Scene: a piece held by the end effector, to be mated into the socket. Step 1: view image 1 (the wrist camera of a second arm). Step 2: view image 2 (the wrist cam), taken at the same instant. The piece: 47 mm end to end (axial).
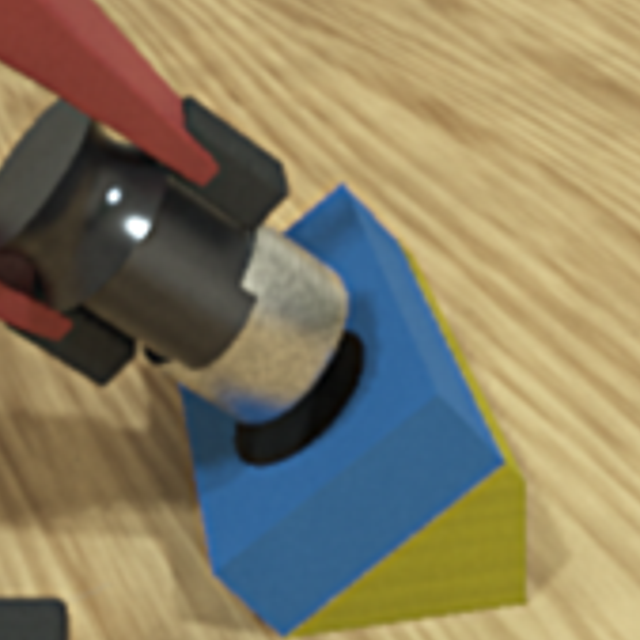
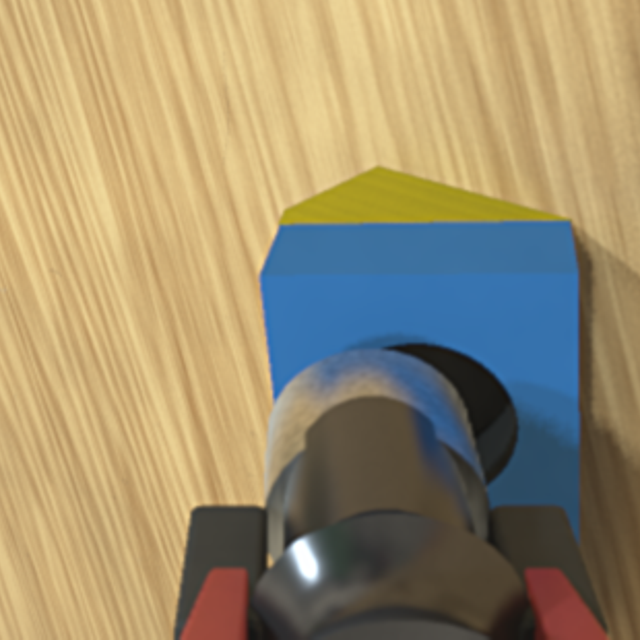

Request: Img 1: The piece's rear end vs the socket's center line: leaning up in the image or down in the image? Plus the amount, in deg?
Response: down, 9°
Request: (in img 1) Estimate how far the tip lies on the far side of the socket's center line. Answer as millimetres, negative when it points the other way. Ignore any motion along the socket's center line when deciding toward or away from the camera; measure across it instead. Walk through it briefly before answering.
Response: Img 1: tip at (290,347), socket at (298,396)
Img 2: tip at (367,433), socket at (421,425)
Let g be the gap along the axis, d the offset away from img 1's camera, and s the offset downward in img 1
s ≈ -4.1 mm
In img 1 it looks 5.6 mm out along the axis: 0.87 g + 0.49 d = 5.6
In img 2 it looks 1.8 mm out along the axis: 0.58 g + 0.75 d - 0.31 s = 1.8
Solving: g = 10.7 mm, d = -7.6 mm
=> -7.6
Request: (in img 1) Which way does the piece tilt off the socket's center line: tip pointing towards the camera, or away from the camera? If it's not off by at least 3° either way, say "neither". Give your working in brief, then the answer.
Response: If it were straight, the piece would be seen about 62° from end-on
It's seen about 63° from end-on
Its rear end leans 63 - 62 = 1° away from the camera, so its tip points towards the camera
=> neither
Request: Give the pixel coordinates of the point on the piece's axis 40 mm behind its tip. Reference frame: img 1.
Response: (70,198)
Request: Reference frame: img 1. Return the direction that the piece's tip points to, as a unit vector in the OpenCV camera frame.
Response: [0.75, 0.57, 0.35]
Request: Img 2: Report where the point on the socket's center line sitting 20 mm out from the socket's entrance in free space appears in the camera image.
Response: (412,526)
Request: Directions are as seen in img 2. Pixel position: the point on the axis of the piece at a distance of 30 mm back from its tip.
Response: (385,607)
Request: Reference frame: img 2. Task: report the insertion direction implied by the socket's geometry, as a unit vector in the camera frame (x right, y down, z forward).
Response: [0.16, -0.36, 0.92]
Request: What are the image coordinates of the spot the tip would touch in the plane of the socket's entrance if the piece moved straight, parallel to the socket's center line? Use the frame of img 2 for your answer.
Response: (375,386)
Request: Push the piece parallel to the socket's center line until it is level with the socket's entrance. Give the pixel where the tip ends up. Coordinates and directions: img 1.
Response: (335,393)
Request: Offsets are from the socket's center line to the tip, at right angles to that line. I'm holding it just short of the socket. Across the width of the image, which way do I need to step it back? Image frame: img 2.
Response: To the right.
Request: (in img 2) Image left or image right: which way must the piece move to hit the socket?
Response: Image right
